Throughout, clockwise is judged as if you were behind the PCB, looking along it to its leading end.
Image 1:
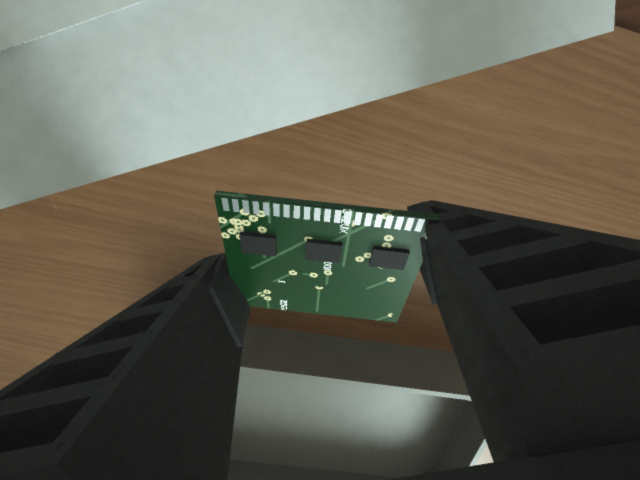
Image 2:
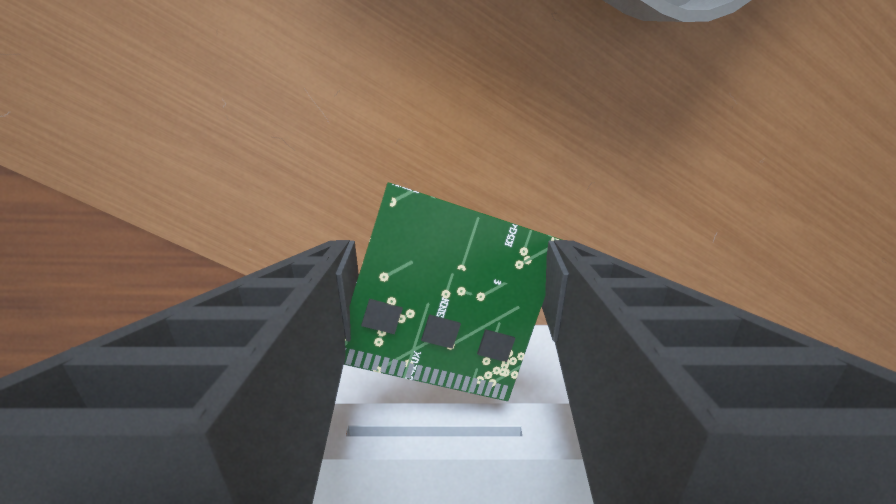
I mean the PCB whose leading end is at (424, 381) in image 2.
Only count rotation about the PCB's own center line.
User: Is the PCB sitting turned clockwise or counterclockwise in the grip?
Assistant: counterclockwise

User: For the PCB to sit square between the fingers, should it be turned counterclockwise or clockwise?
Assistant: clockwise
